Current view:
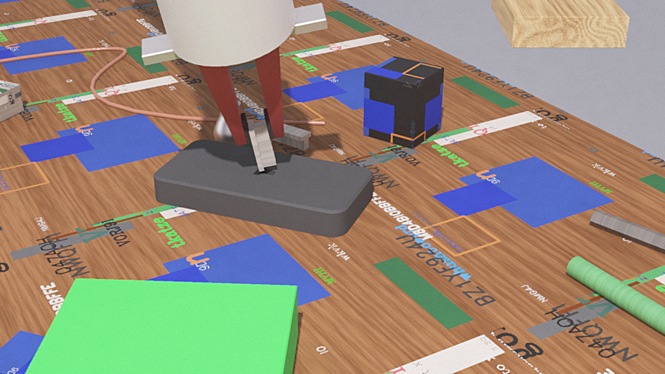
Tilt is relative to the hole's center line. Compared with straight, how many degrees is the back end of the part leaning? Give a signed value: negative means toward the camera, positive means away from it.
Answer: -14.6°
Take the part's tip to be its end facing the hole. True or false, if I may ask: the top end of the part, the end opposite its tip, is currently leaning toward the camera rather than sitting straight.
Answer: True
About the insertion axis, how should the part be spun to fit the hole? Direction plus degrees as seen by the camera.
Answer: CW 28.5°
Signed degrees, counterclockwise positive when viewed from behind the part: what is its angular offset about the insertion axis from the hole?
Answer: +28.5
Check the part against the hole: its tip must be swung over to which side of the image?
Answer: Left
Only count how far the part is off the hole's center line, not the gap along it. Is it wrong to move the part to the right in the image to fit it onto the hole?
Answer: Yes
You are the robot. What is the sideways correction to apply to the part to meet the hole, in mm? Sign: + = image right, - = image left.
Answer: -1 mm
